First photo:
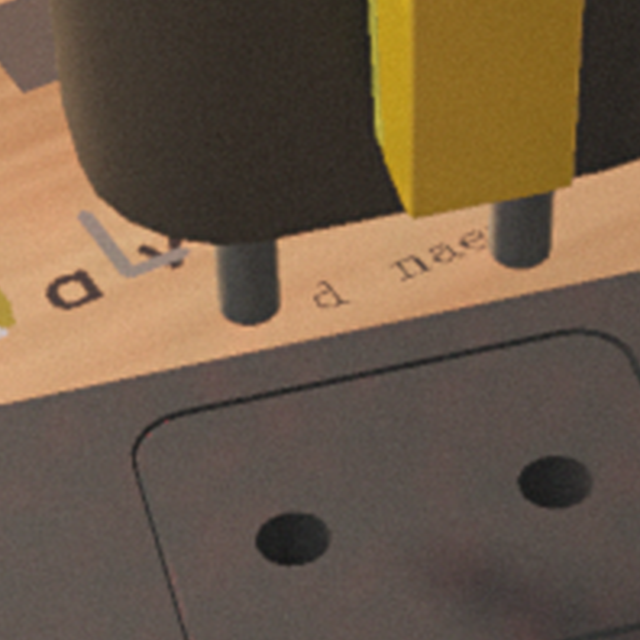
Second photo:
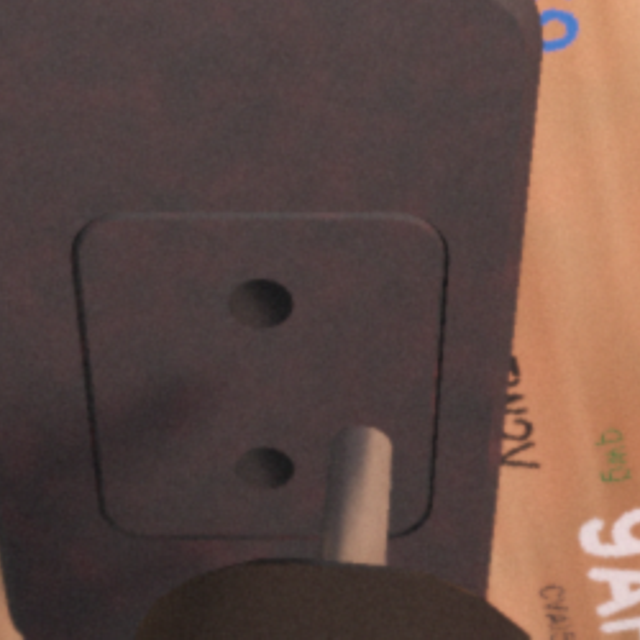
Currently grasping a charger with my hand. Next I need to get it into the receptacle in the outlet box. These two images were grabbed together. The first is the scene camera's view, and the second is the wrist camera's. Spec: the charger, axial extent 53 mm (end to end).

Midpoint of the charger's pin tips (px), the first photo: (385, 279)
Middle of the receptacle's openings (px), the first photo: (424, 510)
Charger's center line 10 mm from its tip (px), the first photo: (384, 174)
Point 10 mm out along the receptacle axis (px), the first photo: (420, 406)
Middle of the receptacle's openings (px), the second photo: (262, 389)
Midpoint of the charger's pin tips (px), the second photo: (359, 532)
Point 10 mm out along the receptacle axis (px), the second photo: (259, 482)
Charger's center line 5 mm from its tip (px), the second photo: (354, 590)
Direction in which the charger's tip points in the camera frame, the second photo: [0.11, -0.49, 0.87]
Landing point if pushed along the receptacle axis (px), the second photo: (353, 387)
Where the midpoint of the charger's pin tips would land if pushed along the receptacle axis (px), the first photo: (393, 438)
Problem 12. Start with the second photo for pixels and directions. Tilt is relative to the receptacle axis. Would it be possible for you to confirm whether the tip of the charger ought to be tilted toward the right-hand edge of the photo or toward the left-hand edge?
It ought to be tilted toward the left-hand edge.
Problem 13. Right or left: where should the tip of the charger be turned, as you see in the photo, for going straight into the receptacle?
left
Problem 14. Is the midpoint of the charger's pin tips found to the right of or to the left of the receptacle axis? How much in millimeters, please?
Right, 7.7 mm
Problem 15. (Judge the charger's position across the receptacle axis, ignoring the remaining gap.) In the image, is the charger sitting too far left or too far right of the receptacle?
Right
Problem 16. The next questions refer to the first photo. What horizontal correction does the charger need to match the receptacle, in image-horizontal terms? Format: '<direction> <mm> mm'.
right 2.0 mm
